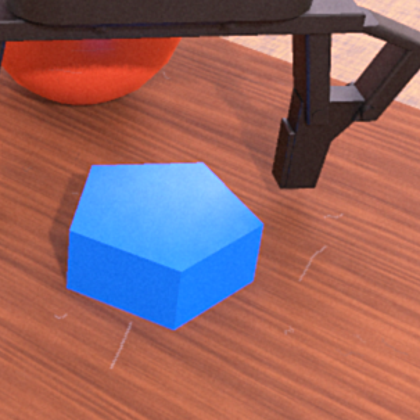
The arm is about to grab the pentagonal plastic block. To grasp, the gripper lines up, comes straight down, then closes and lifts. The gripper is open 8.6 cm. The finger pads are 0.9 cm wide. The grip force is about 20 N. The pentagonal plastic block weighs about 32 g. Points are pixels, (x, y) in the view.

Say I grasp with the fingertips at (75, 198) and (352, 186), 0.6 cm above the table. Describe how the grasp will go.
A finger catches its edge, and pushes it aside.
